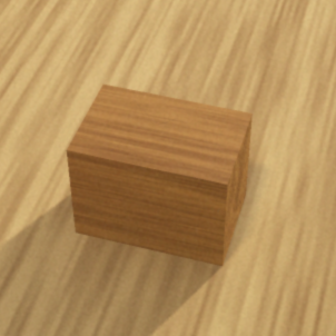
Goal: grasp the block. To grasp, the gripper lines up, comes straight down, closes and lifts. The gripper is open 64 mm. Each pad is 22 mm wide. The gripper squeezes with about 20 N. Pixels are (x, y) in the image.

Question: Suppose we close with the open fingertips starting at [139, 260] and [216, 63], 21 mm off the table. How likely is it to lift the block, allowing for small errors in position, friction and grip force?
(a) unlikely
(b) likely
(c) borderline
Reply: b
